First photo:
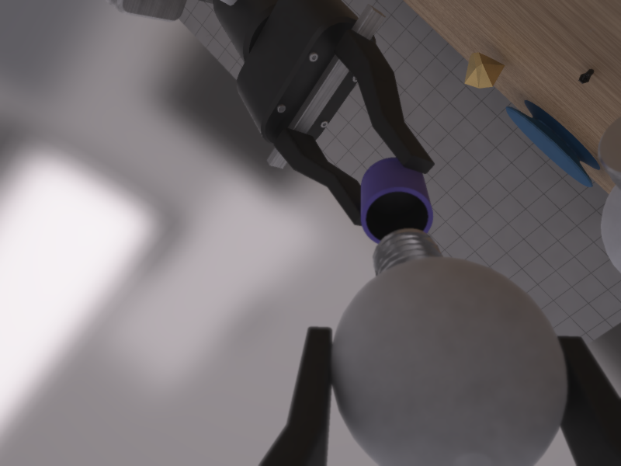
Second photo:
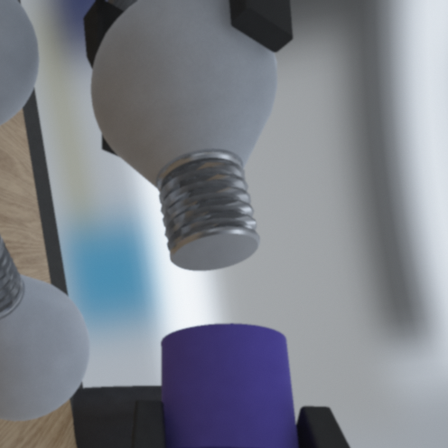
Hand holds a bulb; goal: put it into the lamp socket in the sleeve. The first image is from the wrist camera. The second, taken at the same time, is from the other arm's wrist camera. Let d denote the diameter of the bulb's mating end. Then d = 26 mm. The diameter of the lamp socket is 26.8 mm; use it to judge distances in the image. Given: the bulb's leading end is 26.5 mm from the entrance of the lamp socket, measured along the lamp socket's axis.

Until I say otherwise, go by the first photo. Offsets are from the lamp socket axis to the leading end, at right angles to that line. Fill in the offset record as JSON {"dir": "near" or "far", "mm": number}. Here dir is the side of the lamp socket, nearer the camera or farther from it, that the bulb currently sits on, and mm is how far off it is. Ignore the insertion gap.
{"dir": "far", "mm": 1.3}
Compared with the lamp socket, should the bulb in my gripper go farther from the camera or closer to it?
It should go closer to the camera.
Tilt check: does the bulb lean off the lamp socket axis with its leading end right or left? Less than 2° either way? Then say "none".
left
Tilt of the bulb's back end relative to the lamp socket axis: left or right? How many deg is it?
5° right
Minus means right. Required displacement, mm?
1.6 mm
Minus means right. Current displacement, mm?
-1.6 mm
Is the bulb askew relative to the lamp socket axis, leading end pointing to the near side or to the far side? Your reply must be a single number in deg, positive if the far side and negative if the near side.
6
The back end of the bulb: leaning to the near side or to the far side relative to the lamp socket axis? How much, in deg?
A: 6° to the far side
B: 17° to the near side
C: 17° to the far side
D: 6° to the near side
D
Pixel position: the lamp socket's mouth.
(396, 218)
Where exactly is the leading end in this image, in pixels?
(405, 256)
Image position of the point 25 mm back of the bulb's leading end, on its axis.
(417, 293)
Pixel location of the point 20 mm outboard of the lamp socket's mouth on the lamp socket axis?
(400, 244)
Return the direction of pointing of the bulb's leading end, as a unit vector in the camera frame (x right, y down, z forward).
[0.03, -0.45, 0.89]
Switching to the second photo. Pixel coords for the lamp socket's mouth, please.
(222, 343)
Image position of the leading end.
(214, 253)
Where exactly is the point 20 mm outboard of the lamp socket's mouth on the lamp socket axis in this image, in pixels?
(217, 271)
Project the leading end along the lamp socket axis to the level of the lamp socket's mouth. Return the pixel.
(220, 345)
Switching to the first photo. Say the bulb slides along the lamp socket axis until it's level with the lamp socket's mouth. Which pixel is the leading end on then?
(400, 220)
